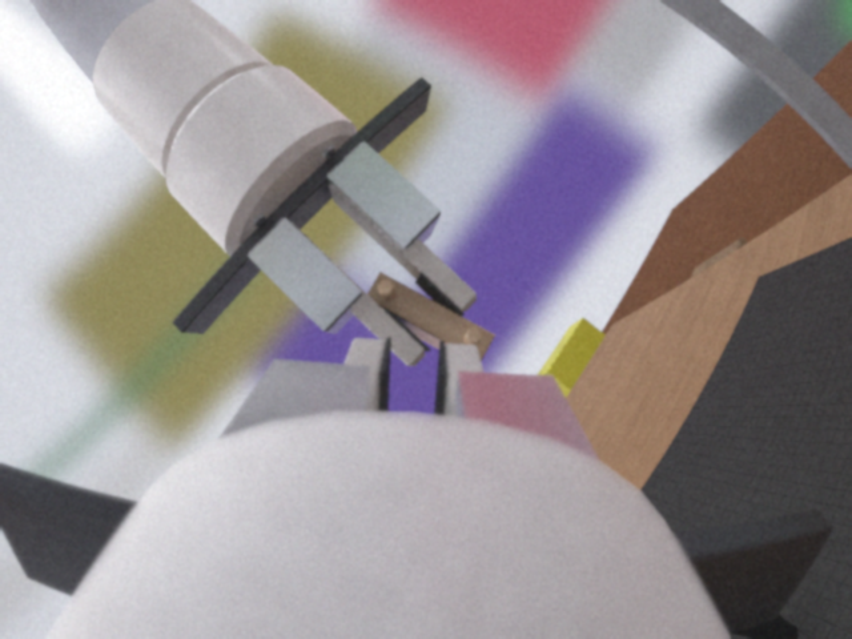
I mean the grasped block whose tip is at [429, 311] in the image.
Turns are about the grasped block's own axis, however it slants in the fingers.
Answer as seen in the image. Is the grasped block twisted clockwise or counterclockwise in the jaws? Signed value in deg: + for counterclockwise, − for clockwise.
14

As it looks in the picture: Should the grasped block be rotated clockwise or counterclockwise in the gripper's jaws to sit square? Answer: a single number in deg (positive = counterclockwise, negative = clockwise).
-14

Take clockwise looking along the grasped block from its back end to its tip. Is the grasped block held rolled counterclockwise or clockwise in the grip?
Clockwise

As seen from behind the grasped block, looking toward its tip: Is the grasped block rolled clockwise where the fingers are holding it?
Yes
